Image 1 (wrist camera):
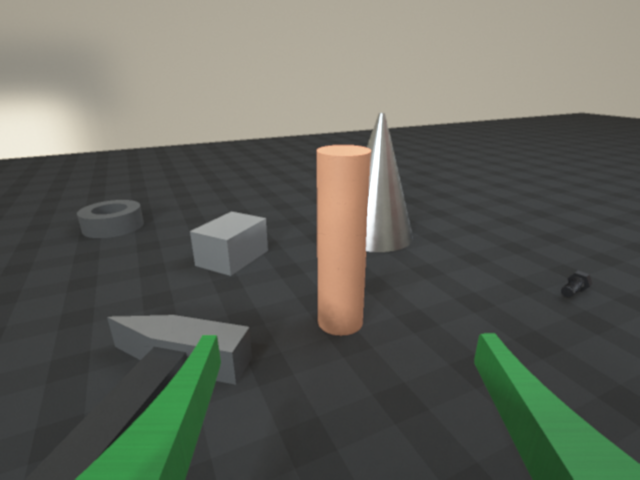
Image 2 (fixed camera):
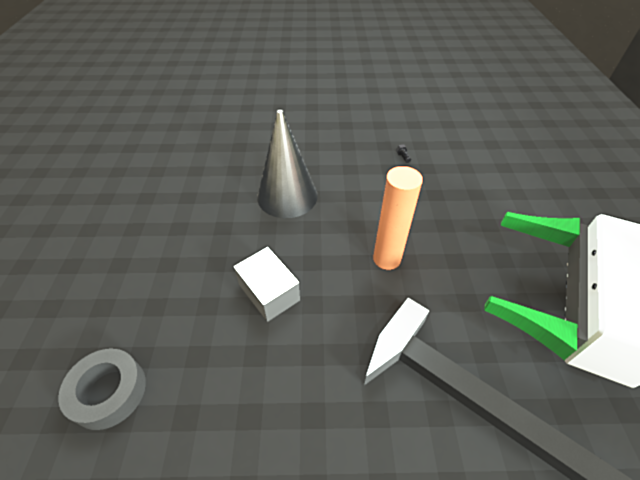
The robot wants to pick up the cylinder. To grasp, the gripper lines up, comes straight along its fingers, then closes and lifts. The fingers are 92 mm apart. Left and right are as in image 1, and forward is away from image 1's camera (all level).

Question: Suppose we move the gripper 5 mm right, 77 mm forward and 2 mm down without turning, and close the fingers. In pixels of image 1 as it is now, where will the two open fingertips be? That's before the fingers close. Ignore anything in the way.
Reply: (262, 257) and (432, 256)

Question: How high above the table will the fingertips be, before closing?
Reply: 50 mm

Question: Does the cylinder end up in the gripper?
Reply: No.

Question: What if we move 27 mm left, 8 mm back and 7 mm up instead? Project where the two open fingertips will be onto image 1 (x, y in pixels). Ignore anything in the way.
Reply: (130, 346) and (408, 345)

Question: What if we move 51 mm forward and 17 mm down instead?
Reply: (247, 308) and (433, 307)

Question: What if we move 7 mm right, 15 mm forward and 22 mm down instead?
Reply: (250, 368) and (472, 367)

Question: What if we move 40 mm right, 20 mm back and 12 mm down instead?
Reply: (333, 418) and (618, 417)

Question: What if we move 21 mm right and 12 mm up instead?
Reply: (277, 321) and (544, 320)

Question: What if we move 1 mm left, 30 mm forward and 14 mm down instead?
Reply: (236, 328) and (443, 327)
